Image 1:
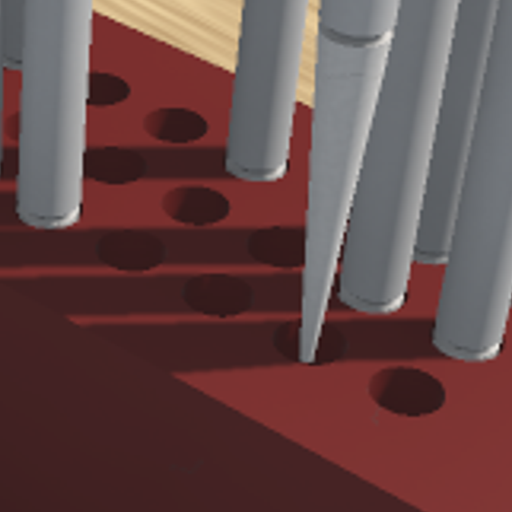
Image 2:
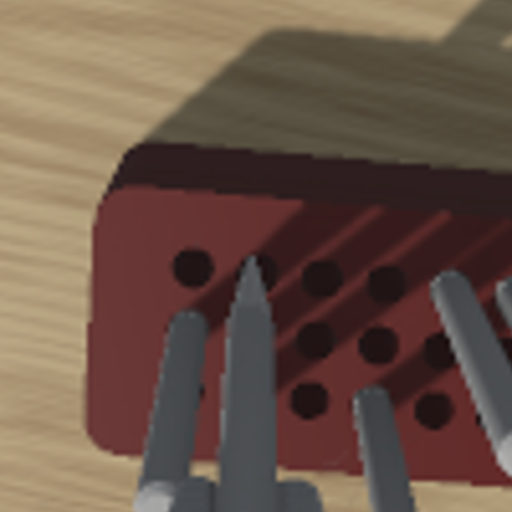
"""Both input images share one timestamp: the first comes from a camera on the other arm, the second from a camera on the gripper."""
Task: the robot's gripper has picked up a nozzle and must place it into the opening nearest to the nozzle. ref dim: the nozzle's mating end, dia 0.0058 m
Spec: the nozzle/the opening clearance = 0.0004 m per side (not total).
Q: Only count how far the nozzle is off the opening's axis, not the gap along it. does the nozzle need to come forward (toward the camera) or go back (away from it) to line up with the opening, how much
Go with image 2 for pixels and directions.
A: back, 2.4 mm
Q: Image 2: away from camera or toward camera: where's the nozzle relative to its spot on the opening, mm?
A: toward camera, 2.4 mm
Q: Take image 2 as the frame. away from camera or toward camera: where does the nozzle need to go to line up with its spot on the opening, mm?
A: away from camera, 2.4 mm
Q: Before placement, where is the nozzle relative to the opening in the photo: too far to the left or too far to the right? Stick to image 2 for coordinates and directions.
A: It's too far to the left.
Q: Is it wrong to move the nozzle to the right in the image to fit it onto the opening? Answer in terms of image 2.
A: No
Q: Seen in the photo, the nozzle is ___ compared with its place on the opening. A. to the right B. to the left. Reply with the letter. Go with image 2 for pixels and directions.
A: B
